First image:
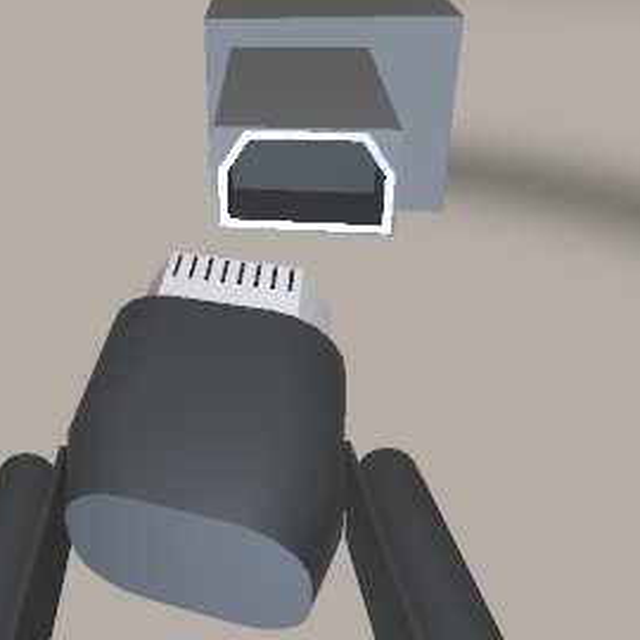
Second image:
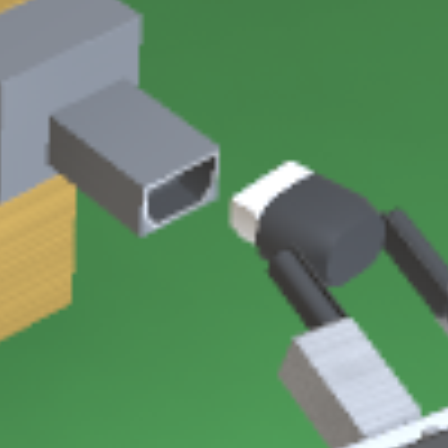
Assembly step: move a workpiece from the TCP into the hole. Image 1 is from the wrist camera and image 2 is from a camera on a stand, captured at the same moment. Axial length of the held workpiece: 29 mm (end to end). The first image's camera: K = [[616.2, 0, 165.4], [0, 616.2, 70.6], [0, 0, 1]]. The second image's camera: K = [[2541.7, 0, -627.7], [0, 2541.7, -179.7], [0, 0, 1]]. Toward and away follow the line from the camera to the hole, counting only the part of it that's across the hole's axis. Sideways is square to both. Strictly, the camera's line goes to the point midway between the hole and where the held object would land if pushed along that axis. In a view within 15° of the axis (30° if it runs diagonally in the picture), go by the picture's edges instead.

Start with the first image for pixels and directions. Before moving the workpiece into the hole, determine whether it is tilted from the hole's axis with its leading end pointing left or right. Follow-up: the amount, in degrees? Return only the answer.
Right, 6 degrees
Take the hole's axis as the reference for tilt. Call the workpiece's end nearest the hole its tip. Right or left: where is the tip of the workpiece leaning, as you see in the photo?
right
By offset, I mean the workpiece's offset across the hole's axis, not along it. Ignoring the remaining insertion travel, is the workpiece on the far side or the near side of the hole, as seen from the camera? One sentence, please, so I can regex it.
It is on the far side.
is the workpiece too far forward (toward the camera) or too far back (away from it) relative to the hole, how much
too far back, 6.1 mm
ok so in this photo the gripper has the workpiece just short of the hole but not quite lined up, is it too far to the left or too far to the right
too far to the left
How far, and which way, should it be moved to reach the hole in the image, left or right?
8.5 mm right
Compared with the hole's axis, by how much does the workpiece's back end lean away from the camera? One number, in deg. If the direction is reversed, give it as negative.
6
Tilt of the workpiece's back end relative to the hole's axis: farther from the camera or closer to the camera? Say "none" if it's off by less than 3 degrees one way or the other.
Farther
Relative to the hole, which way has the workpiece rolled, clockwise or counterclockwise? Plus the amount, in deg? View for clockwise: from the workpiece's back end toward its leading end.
0 degrees
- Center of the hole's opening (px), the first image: (304, 182)
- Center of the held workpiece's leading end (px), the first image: (238, 299)
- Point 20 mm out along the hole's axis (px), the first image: (311, 272)
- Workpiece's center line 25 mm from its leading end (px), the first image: (193, 517)
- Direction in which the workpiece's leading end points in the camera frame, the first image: [0.26, -0.45, 0.85]
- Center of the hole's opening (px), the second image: (180, 192)
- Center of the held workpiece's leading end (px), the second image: (259, 200)
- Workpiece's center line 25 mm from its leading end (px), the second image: (343, 244)
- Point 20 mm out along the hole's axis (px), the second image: (237, 236)
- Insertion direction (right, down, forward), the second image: [-0.47, -0.43, 0.77]
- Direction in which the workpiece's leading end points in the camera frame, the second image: [-0.54, -0.30, 0.78]
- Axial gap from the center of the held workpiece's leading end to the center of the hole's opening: 18.3 mm
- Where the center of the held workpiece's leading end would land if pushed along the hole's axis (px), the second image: (207, 161)
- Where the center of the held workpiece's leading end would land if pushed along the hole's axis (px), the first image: (245, 214)
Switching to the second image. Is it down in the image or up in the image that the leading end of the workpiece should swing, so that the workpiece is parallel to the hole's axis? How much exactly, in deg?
Up, 8 degrees
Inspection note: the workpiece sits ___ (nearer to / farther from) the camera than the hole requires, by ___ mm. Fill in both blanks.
Farther from, 0.8 mm
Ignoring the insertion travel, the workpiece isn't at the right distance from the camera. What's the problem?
It's too far from the camera.
